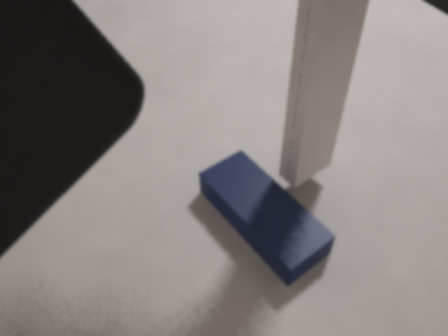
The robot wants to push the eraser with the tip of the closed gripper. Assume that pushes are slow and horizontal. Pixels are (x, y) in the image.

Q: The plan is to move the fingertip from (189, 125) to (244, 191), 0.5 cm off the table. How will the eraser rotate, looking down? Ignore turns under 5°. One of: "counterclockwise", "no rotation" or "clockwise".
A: no rotation
